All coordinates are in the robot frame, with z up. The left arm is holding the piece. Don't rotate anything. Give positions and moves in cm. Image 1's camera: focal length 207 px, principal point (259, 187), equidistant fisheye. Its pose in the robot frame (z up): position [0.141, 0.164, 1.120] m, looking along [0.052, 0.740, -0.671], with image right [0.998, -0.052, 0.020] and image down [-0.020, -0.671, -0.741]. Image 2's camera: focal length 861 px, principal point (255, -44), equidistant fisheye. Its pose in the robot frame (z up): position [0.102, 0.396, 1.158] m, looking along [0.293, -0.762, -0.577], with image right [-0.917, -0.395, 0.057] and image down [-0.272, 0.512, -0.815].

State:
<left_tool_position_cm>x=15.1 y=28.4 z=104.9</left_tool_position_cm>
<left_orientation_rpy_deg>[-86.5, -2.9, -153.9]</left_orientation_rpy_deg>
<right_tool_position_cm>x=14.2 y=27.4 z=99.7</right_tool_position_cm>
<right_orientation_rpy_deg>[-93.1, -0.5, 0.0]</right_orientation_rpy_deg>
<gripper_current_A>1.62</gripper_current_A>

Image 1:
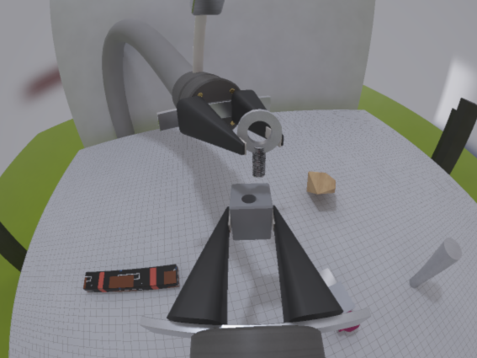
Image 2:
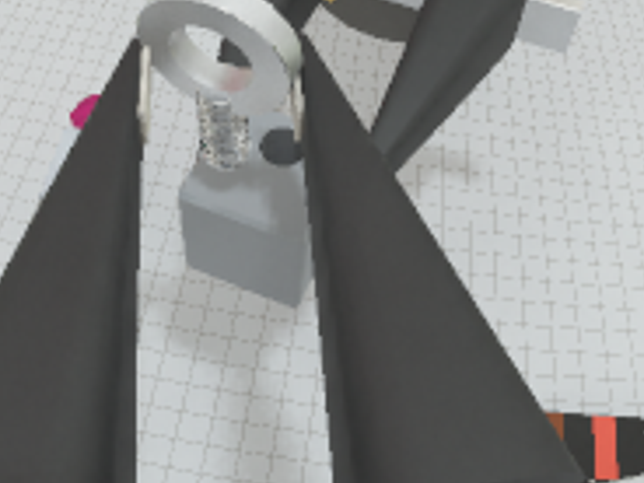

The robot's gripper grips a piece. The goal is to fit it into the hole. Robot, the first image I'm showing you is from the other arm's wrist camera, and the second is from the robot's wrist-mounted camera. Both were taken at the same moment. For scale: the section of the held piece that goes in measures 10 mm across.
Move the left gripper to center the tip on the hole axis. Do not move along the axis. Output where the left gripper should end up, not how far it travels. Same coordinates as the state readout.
x=14.3 y=27.0 z=105.1
